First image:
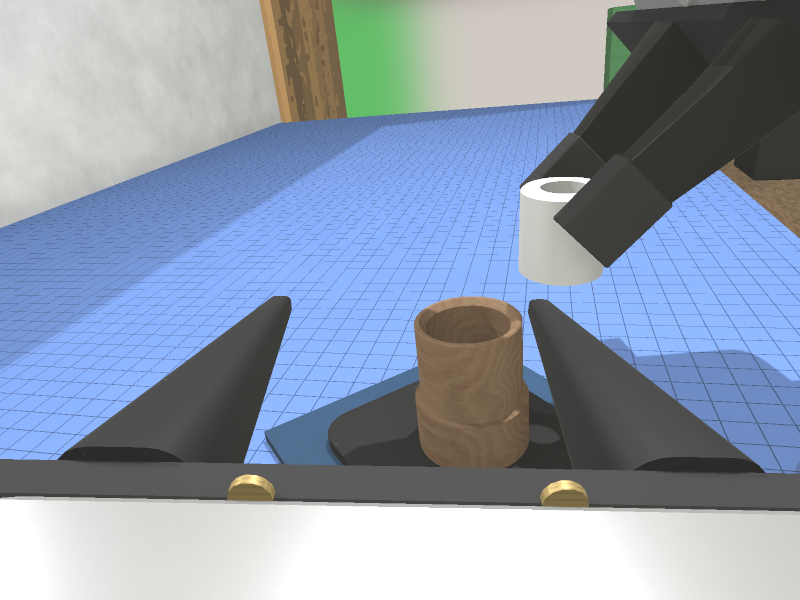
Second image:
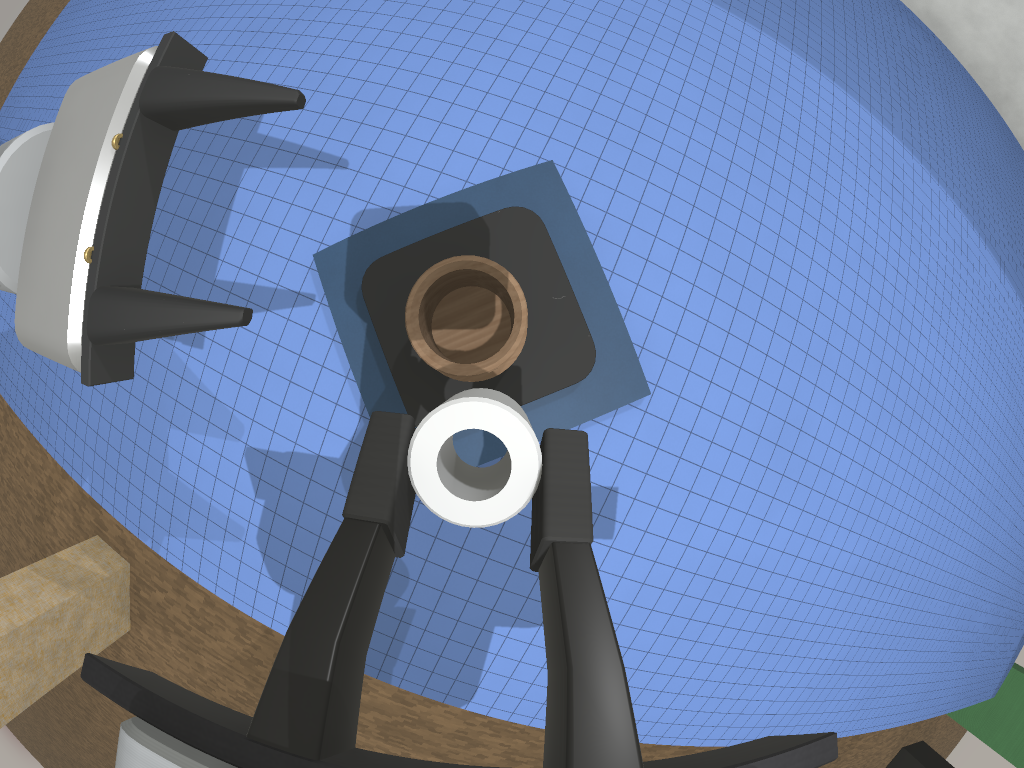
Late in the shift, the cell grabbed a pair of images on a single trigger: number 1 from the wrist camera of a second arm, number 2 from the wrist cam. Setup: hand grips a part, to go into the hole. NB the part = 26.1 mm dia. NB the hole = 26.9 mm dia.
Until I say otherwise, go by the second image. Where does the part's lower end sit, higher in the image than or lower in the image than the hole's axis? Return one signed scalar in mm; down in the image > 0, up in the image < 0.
32.7

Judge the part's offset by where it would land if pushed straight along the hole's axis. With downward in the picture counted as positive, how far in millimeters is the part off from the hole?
+32.7 mm

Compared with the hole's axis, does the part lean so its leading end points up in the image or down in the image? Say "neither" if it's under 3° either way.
neither

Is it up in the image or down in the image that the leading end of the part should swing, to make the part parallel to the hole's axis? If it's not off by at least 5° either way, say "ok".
ok

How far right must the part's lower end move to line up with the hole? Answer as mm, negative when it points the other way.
-4.5

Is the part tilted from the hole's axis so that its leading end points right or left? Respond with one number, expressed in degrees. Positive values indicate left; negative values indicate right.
-1

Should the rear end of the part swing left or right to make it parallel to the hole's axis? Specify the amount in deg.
1° right
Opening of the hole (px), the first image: (467, 318)
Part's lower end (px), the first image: (559, 268)
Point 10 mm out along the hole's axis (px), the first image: (465, 290)
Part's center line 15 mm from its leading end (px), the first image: (562, 224)
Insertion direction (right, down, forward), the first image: [0.10, 0.90, 0.43]
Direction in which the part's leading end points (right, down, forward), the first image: [0.07, 0.89, 0.44]
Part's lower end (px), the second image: (480, 439)
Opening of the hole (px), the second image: (465, 314)
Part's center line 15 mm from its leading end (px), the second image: (477, 452)
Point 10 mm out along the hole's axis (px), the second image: (462, 309)
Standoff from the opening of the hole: 10.0 mm
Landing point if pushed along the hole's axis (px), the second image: (482, 434)
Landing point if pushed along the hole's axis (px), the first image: (559, 296)

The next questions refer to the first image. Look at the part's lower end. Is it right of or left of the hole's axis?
Right
